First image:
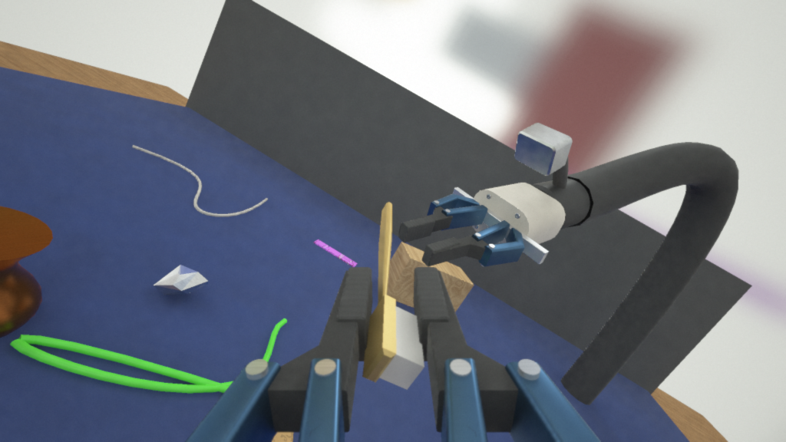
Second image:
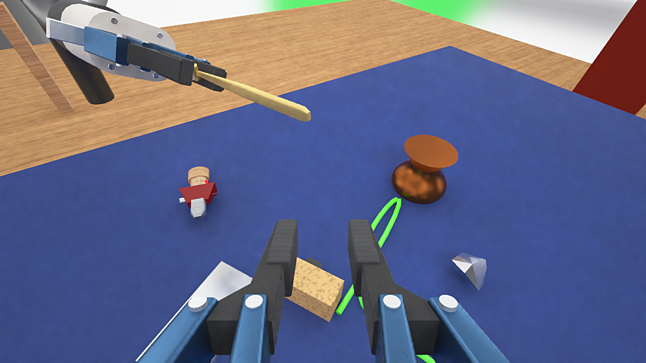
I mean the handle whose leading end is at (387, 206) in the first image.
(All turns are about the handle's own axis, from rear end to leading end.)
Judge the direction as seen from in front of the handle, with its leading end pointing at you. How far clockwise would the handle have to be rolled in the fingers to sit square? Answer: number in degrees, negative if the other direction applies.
+29

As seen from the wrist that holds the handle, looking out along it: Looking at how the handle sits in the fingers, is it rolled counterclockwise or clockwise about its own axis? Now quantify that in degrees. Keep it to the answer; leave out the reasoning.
Clockwise, 29 degrees

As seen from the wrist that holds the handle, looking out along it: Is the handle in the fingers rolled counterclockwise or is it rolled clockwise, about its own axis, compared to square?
Clockwise

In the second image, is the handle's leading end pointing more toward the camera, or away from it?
Toward

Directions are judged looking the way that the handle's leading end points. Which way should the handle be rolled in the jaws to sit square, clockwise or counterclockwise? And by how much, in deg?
Counterclockwise, 29 degrees
